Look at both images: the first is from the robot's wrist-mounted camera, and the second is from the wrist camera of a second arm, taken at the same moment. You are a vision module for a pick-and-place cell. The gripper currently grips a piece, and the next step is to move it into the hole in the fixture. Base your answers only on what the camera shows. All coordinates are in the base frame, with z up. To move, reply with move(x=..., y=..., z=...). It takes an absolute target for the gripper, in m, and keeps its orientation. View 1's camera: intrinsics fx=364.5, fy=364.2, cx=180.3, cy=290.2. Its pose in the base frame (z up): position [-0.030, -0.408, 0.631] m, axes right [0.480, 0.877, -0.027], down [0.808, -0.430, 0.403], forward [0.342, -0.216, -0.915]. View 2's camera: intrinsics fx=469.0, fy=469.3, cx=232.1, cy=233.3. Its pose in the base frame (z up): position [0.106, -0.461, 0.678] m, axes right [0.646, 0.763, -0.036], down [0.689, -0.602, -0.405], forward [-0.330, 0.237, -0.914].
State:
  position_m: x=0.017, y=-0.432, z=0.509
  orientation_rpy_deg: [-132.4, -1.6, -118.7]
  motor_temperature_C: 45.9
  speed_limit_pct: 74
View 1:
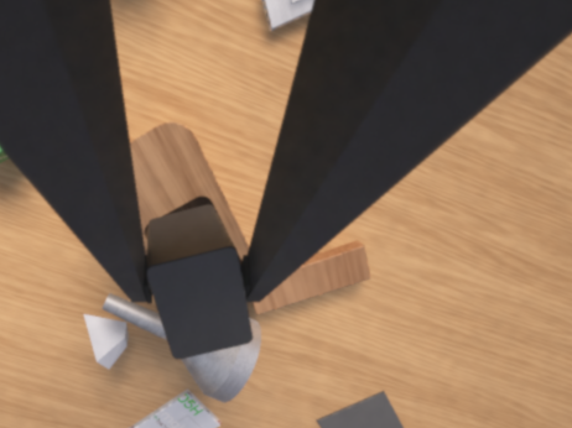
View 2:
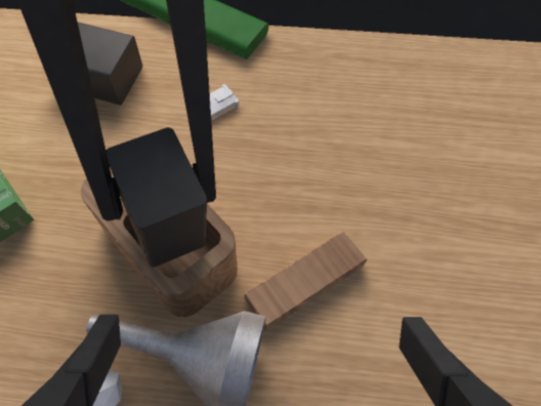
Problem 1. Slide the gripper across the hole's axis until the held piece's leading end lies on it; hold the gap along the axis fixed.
move(x=0.019, y=-0.431, z=0.509)
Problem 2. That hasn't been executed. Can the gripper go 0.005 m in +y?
move(x=0.017, y=-0.427, z=0.509)
